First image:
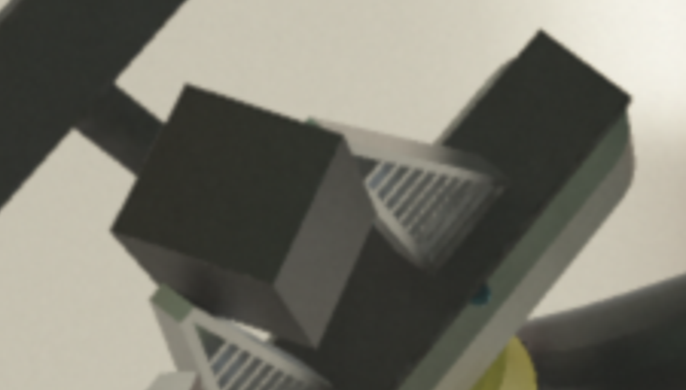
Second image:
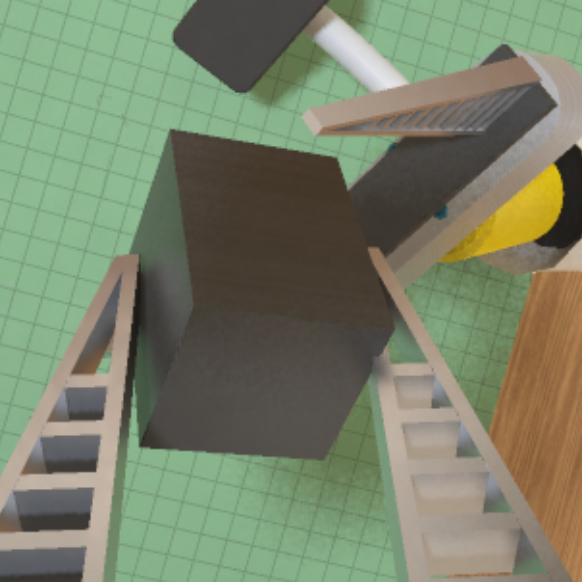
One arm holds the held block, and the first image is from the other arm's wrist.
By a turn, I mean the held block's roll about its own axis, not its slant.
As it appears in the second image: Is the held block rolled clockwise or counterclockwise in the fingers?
clockwise
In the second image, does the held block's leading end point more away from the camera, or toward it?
away
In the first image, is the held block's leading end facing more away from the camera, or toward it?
toward
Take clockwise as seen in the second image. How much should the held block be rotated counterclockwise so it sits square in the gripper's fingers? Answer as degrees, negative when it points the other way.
19
